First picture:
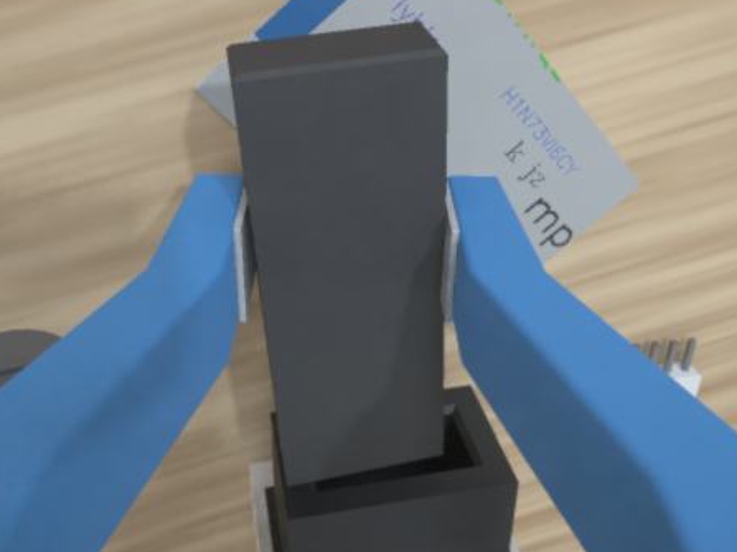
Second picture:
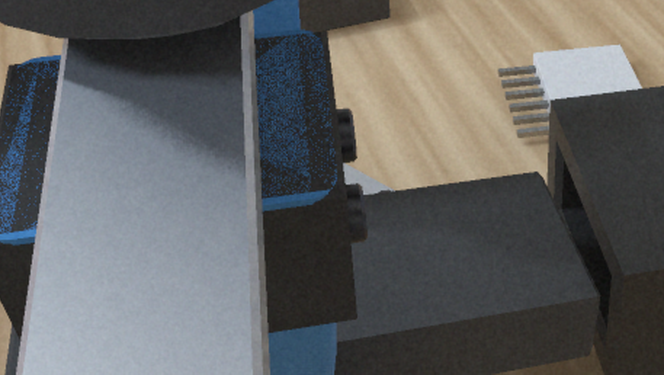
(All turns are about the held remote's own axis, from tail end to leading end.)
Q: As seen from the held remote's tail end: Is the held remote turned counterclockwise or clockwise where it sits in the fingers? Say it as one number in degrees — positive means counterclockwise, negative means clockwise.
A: +12

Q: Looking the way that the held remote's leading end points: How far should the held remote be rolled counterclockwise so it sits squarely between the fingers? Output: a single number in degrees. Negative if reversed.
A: -12

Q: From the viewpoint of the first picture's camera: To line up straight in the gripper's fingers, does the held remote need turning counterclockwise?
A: no
